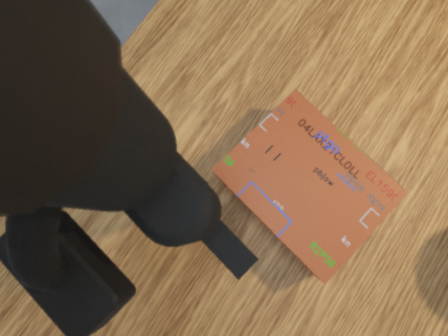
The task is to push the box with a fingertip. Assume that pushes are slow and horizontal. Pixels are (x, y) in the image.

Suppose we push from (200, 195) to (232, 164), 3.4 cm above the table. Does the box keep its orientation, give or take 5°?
No.
